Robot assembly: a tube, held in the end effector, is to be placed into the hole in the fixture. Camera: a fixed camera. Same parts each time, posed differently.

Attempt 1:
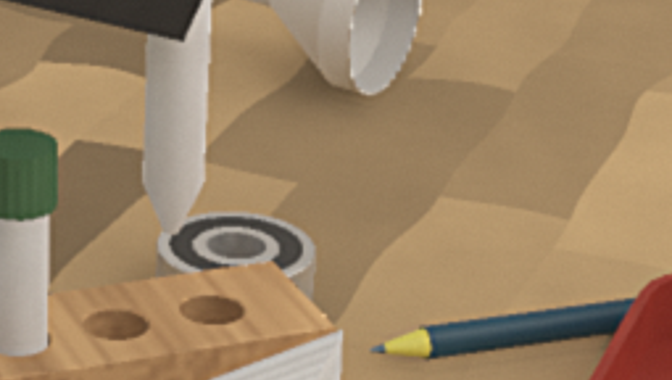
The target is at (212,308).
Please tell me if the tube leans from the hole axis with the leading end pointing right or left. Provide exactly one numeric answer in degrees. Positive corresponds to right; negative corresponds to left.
0.0
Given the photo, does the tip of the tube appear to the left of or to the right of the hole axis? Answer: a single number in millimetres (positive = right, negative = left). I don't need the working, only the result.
-9.1
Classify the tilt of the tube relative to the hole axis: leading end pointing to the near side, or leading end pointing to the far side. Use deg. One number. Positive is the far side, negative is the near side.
0.0
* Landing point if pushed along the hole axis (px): (167,309)
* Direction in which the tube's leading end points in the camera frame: [-0.02, 0.93, 0.37]

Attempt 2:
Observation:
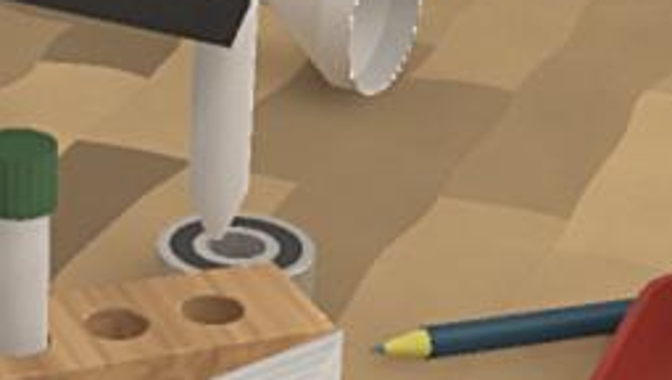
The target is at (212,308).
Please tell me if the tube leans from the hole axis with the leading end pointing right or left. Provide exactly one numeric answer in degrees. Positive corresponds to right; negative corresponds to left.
0.0
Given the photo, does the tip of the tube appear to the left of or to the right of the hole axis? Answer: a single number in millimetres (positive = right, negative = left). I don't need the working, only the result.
0.0
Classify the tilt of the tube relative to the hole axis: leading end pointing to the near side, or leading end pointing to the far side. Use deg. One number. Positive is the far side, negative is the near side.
0.0
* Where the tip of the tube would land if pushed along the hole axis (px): (212,308)
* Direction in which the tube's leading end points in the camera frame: [-0.02, 0.93, 0.37]

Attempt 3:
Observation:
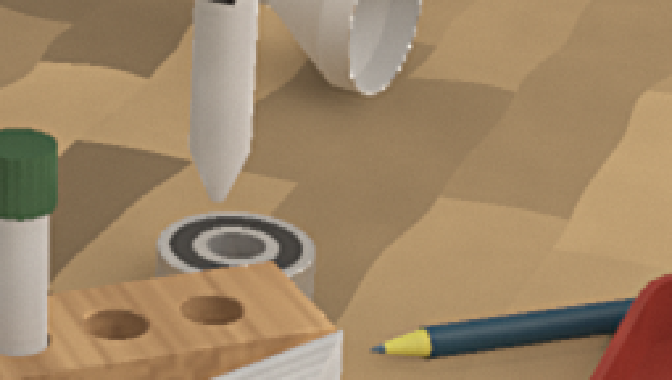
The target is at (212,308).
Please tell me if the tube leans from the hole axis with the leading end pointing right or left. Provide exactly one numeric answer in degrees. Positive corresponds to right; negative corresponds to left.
0.0
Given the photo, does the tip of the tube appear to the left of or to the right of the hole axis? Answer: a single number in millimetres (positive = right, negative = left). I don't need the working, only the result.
0.0
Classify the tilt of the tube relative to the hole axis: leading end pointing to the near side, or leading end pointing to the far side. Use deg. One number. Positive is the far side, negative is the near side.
0.9
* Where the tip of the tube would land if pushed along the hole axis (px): (211,315)
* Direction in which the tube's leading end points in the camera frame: [-0.02, 0.92, 0.38]

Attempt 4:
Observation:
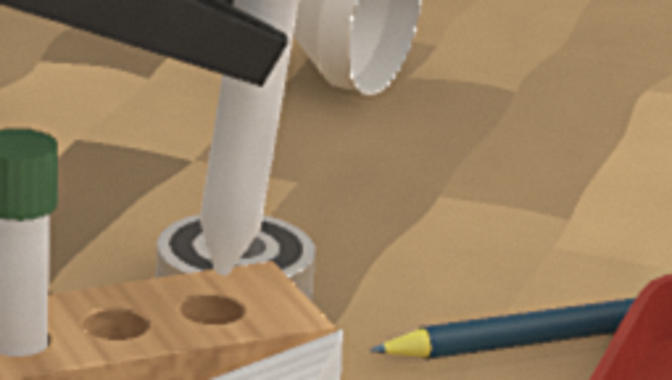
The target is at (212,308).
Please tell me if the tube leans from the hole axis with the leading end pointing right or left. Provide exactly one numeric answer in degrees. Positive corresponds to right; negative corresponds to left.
-5.8
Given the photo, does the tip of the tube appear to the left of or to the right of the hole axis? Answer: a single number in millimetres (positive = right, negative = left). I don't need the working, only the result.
1.7
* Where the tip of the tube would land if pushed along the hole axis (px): (219,319)
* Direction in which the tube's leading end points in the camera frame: [-0.12, 0.92, 0.37]

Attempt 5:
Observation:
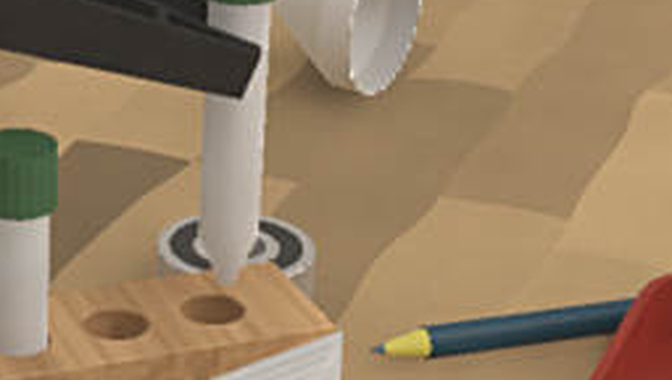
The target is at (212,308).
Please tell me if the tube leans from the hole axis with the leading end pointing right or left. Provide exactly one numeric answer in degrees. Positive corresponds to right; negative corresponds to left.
0.0
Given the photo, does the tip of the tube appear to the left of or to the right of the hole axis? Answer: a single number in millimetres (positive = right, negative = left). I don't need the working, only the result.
2.6
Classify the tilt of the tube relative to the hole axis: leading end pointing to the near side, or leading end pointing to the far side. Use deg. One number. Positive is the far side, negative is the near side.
0.0
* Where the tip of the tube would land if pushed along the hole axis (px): (225,298)
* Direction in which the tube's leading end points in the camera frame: [-0.02, 0.93, 0.37]

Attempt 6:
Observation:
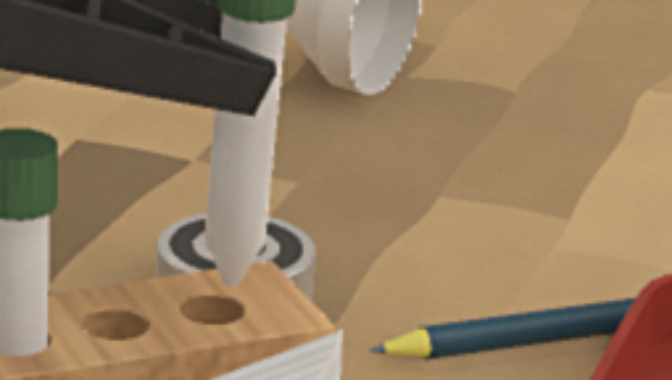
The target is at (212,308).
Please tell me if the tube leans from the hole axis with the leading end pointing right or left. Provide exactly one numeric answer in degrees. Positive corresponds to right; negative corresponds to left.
-1.9
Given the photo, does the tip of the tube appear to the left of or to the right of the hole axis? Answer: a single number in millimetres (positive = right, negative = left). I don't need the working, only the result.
3.6
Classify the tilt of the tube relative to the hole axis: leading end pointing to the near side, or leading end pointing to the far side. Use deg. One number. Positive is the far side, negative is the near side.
6.2
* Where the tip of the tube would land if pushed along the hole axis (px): (229,309)
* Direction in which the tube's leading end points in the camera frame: [-0.04, 0.88, 0.47]

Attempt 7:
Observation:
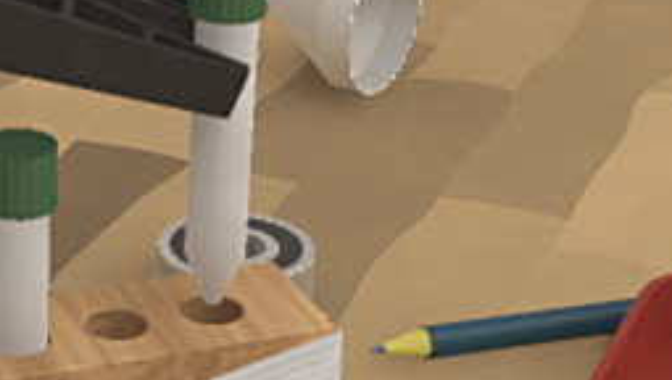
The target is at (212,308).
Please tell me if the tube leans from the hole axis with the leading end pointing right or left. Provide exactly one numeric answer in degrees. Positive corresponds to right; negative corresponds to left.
-0.3
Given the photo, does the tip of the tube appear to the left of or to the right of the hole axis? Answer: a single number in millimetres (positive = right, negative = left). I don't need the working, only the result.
0.0
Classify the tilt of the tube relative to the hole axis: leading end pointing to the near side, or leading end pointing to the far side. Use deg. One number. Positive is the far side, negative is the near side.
0.2
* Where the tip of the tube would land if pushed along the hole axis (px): (211,308)
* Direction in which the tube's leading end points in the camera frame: [-0.02, 0.93, 0.37]

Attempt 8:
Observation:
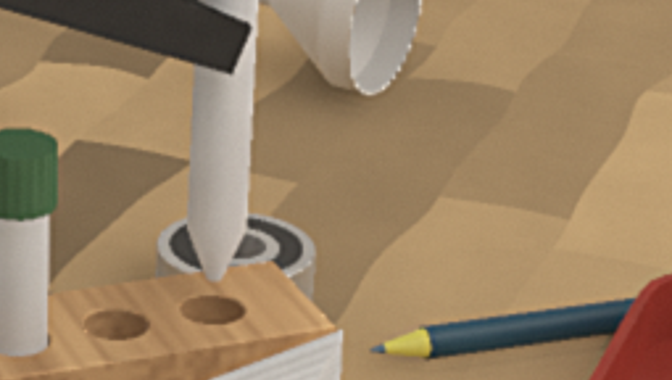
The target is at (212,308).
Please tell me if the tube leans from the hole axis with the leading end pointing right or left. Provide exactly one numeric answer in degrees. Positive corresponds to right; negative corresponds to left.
-0.1
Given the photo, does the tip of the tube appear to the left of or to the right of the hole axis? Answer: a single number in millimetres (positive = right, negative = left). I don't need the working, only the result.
0.1
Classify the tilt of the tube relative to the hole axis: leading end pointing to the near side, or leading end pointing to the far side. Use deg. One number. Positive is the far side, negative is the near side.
-9.8
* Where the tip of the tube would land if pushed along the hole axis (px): (213,298)
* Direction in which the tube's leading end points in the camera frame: [-0.03, 0.98, 0.21]
